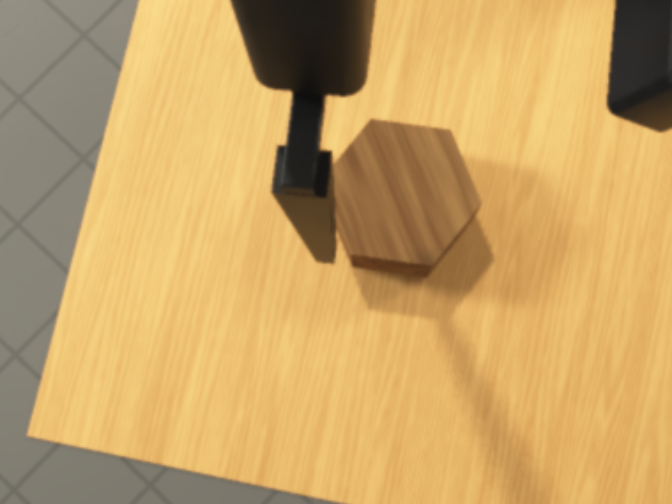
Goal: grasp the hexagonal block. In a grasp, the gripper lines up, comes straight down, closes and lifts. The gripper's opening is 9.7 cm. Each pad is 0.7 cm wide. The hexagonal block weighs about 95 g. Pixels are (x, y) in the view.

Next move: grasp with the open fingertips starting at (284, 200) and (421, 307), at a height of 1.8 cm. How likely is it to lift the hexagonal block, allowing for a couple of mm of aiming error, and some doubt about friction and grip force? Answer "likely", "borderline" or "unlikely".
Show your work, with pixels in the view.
Way in: clear.
The fingers overlap it by 1.4 cm from their tips.
They meet a corner or a slope.
That's too steep for friction to hold.
Answer: unlikely
